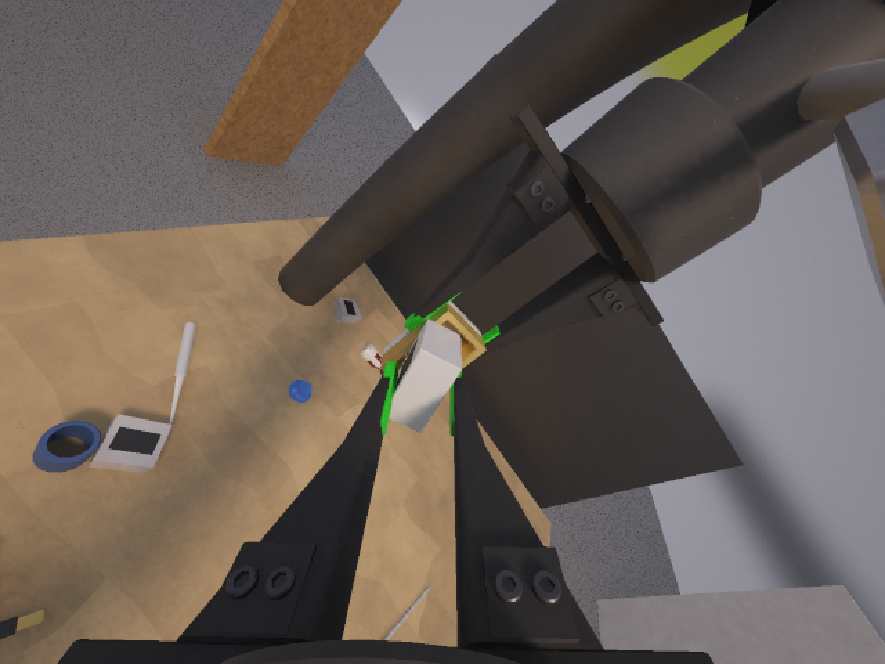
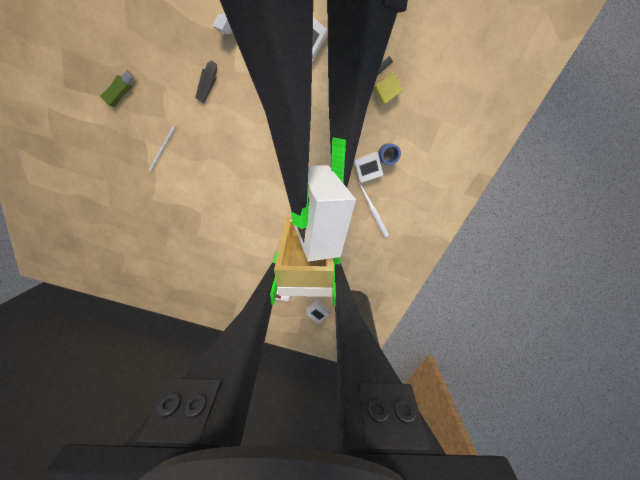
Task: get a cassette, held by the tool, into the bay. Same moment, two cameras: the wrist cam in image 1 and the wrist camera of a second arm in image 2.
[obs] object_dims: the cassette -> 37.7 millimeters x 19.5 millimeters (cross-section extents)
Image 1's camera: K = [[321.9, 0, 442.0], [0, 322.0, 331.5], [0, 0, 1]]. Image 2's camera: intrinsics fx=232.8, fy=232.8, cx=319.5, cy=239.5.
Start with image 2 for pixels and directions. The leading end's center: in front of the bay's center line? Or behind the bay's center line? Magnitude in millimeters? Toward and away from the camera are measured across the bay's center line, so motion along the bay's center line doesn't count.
in front, 0.8 mm
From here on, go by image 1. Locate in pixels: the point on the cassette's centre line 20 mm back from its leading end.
(424, 372)
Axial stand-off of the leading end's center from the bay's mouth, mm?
2.1 mm
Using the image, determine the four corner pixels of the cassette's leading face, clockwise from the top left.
(428, 319), (459, 335), (427, 387), (398, 373)
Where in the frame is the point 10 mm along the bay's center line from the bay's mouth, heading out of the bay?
(433, 369)
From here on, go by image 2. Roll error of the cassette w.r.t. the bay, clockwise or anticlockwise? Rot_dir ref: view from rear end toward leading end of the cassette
anticlockwise
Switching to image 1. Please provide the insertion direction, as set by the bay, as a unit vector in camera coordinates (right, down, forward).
[-0.05, -0.45, 0.89]
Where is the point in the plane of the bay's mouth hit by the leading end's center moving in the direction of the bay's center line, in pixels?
(427, 353)
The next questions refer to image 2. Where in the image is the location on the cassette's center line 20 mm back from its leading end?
(318, 211)
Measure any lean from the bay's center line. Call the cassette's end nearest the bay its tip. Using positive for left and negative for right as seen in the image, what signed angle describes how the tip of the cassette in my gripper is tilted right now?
8°
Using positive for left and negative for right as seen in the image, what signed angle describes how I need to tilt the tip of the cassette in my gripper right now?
-8°
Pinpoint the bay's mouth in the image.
(306, 240)
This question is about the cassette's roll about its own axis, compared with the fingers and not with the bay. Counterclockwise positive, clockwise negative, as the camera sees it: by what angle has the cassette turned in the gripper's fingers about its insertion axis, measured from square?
-28°
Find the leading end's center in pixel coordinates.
(314, 238)
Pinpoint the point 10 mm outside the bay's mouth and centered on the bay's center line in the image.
(306, 227)
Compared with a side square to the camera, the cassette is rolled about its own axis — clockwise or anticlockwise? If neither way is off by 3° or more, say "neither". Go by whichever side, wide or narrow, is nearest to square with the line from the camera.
anticlockwise
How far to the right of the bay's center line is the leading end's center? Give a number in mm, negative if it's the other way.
4.9
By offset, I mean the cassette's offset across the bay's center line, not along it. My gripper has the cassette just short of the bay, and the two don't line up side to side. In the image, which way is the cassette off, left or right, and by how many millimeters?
Right, 4.9 mm
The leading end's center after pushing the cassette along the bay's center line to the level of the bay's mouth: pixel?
(314, 240)
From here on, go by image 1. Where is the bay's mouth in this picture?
(433, 359)
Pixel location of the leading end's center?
(427, 355)
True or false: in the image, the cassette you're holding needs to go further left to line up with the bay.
False
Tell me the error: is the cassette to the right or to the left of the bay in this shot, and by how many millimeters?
To the left, 2.9 millimeters
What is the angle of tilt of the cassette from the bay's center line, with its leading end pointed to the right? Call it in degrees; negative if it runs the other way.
5
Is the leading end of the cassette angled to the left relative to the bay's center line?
no
